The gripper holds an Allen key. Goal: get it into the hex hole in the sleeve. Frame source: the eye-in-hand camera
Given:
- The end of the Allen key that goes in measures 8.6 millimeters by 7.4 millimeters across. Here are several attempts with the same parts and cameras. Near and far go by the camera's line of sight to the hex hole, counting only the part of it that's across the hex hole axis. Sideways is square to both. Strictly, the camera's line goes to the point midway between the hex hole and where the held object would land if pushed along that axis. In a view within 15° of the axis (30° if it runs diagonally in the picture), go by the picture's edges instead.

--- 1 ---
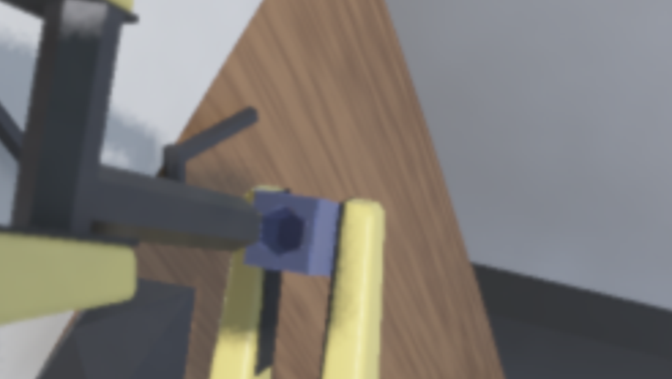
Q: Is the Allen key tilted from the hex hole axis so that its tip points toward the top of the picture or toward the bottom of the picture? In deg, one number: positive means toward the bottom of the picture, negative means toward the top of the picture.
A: 0

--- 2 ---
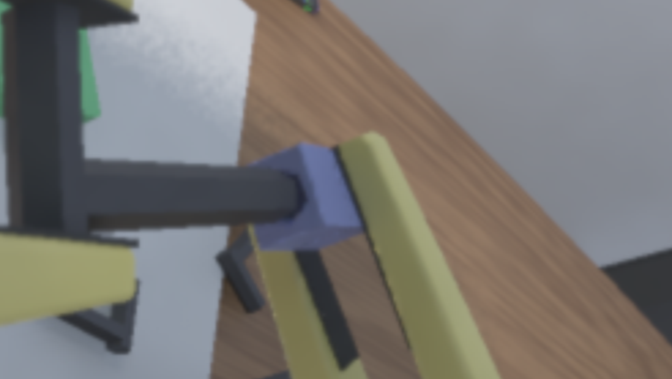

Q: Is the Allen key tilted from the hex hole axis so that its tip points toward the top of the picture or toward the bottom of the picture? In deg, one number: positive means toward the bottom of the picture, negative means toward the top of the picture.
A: -2

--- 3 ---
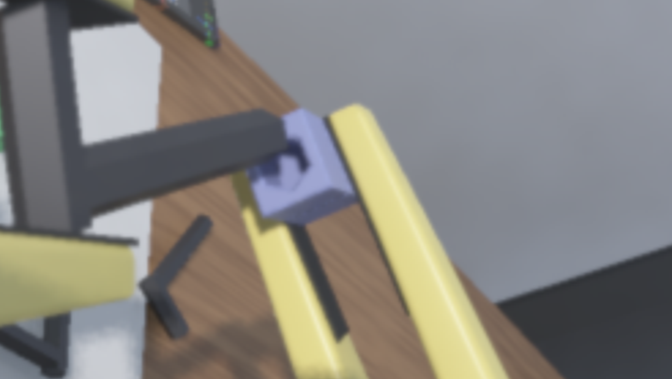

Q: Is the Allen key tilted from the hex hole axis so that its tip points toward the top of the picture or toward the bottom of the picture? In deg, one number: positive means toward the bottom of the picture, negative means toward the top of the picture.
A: -15

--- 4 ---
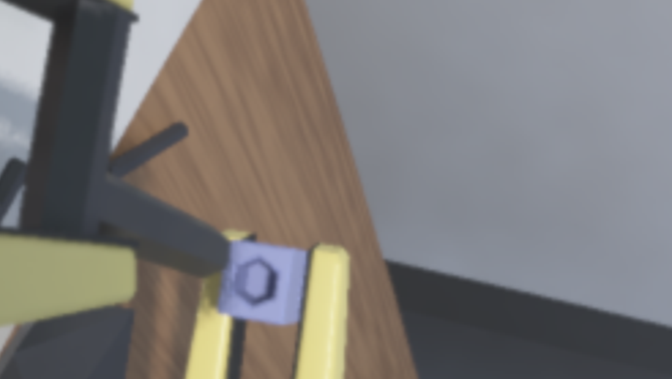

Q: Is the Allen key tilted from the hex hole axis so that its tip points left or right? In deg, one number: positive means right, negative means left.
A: -1

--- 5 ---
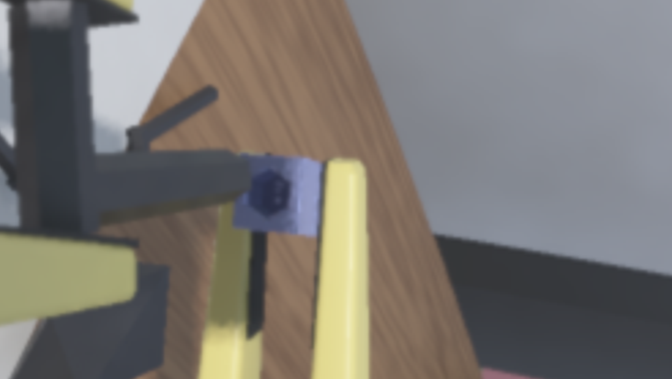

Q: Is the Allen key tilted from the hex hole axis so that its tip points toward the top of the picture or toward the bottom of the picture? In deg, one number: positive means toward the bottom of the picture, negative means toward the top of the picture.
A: -6

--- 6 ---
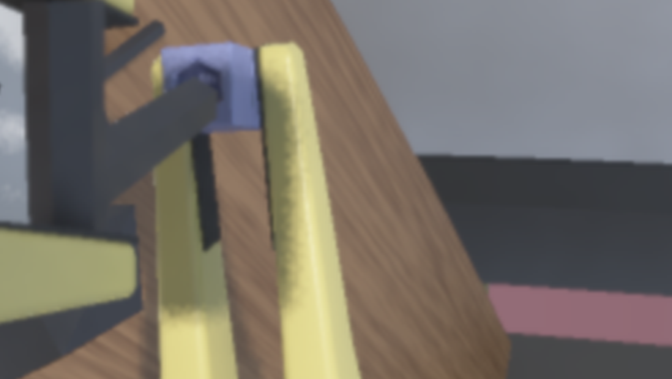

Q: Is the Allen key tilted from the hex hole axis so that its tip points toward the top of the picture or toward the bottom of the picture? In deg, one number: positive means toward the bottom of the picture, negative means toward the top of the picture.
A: -11

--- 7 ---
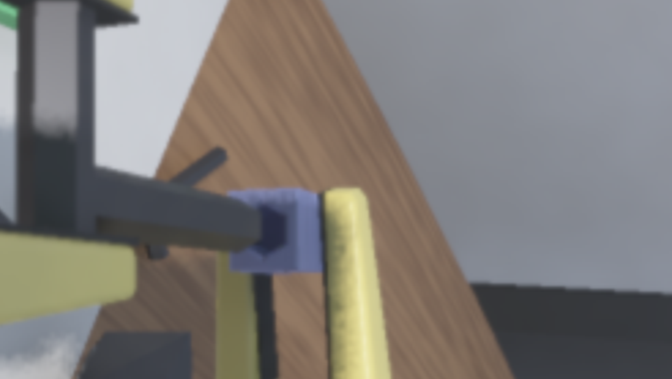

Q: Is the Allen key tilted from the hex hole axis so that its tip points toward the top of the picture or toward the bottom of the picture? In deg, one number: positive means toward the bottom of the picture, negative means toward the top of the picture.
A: 0

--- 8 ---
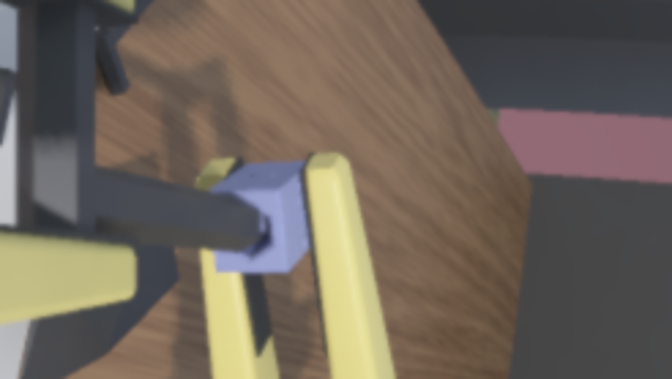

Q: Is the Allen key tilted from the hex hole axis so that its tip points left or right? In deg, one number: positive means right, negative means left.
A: 4
